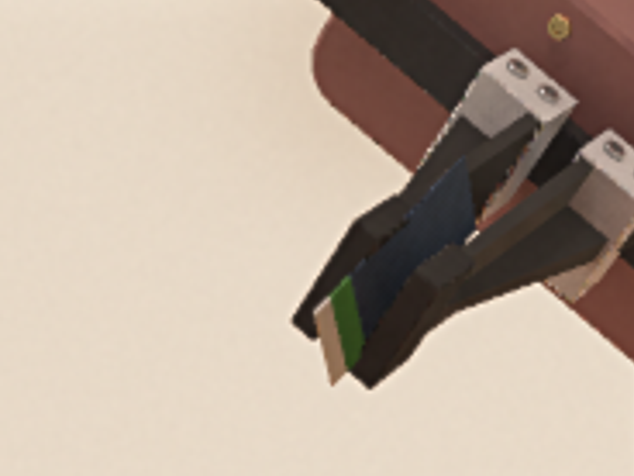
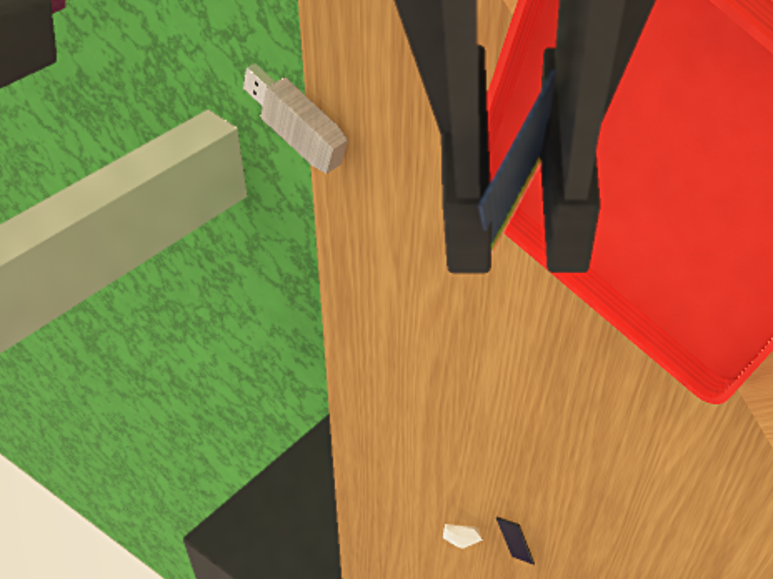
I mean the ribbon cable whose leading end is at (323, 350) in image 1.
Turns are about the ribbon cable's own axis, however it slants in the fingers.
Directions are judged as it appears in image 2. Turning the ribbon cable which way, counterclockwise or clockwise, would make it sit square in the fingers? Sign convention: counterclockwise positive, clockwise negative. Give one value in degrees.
30

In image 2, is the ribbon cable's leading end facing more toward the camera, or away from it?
Away

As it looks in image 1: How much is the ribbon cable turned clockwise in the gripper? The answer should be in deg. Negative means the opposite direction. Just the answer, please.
-30
